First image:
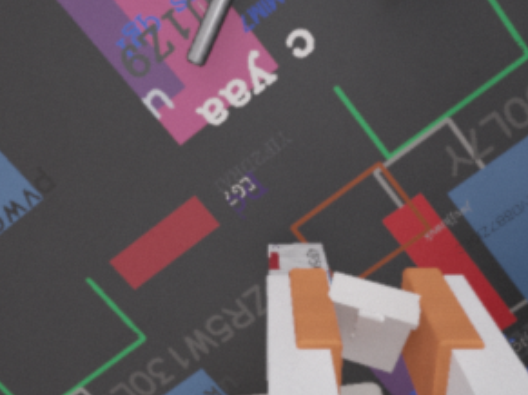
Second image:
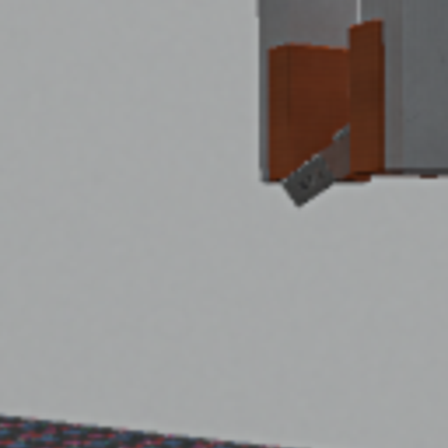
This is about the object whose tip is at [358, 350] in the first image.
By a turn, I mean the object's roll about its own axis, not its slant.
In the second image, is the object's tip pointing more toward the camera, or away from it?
toward
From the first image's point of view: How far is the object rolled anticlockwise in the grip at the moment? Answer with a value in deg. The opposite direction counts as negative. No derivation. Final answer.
-18
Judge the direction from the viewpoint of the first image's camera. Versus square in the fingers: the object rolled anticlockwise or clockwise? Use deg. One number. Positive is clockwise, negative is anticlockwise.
18
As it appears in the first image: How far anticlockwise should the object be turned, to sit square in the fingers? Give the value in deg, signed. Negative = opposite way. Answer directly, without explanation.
18
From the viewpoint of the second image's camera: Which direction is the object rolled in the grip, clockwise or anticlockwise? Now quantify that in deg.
18° anticlockwise
